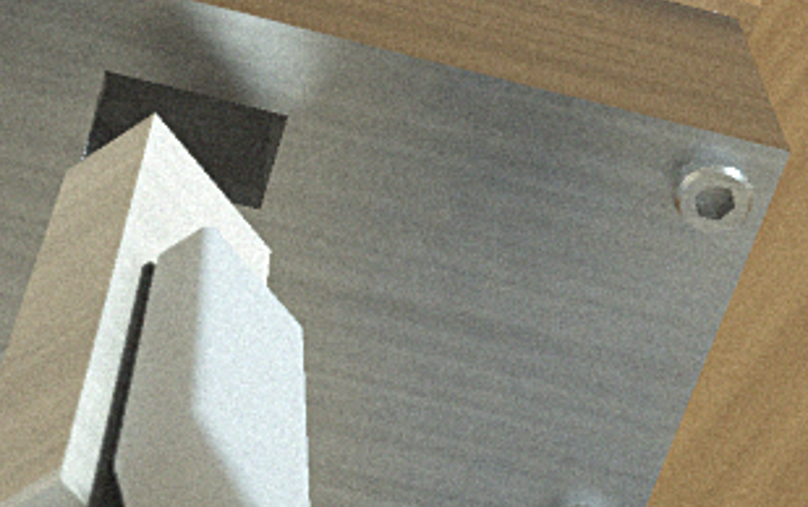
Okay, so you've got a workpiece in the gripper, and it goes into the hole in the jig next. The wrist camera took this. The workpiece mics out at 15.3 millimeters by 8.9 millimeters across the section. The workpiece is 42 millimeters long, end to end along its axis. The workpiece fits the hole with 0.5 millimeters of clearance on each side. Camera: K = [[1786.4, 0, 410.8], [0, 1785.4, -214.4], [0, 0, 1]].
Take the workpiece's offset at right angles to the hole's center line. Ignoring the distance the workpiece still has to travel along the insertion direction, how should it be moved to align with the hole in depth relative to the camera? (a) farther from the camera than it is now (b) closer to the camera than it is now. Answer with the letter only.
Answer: a

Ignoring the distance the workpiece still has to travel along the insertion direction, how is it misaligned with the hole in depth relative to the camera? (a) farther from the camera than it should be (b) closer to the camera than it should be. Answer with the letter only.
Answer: b

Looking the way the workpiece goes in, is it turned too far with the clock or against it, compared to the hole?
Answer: With it
